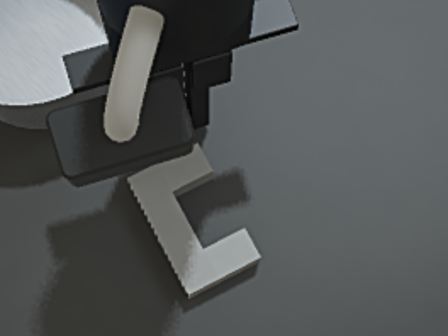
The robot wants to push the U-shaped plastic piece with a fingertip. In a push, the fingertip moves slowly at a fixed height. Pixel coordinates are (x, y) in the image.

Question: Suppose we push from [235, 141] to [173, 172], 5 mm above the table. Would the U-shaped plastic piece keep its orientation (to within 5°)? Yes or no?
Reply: No
